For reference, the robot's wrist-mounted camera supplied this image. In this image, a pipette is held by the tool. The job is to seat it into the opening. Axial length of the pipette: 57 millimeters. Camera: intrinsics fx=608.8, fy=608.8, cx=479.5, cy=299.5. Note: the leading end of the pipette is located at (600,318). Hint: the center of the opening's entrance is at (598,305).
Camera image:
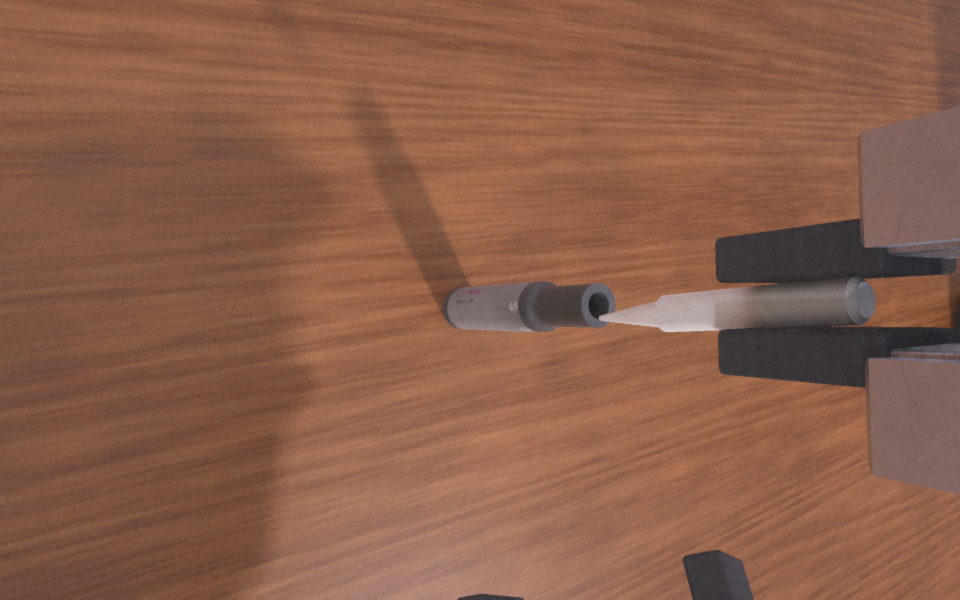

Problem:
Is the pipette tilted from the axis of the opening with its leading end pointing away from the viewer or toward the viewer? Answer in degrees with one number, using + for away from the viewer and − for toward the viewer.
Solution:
0

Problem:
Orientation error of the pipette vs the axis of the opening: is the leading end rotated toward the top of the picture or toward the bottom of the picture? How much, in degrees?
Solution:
down, 3 degrees

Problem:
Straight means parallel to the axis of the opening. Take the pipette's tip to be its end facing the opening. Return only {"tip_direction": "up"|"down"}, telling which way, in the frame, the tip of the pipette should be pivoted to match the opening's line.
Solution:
{"tip_direction": "up"}

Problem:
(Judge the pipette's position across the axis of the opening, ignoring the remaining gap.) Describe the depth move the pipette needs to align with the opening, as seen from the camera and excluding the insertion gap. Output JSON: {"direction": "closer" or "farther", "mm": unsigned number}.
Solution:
{"direction": "farther", "mm": 10.3}

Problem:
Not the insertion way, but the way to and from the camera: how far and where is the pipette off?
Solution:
10.3 mm too close to the camera

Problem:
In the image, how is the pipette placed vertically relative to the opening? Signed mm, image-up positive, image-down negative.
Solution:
-3.0 mm

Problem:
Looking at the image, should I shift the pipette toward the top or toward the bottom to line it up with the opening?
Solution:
Shift it toward the top of the image.
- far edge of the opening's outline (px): (609,305)
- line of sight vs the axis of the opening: 42 degrees
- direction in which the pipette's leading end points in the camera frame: [-0.51, 0.07, 0.86]
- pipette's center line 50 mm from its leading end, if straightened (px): (818,319)
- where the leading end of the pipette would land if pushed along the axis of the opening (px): (566,318)
